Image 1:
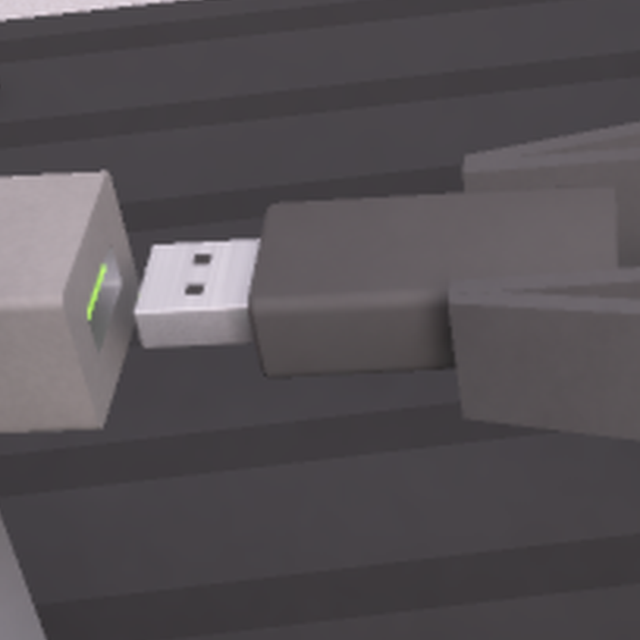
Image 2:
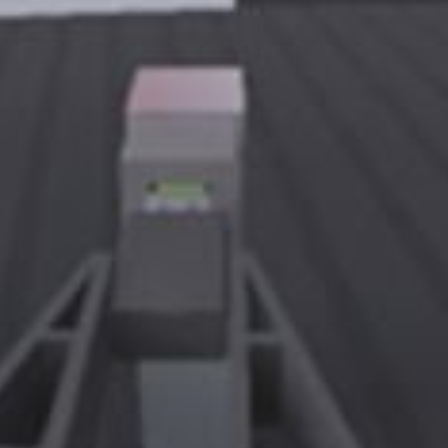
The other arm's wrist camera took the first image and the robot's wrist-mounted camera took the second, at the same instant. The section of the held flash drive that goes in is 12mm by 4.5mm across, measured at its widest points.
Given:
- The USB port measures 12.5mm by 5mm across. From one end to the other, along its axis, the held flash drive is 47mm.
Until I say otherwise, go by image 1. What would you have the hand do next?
It's lined up and straight, so slide it straight in.
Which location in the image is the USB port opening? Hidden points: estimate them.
(104,298)
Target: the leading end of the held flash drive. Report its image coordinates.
(147,296)
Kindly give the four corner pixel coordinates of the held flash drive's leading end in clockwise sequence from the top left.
(151,243), (161,280), (142,349), (132,312)
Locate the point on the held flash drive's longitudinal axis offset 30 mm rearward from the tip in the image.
(443,280)
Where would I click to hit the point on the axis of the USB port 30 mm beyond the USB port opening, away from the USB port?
(400,284)
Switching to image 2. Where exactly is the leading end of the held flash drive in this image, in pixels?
(179,204)
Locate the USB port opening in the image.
(180,194)
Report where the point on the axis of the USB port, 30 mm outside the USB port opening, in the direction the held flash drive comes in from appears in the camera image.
(172,267)
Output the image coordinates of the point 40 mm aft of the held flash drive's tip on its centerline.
(170,311)
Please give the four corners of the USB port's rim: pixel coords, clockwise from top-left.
(148,183), (211,183), (211,206), (149,206)
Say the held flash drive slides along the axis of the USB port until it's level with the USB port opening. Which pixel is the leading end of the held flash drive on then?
(180,194)
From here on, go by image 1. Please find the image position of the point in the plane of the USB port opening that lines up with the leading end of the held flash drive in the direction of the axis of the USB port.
(104,298)
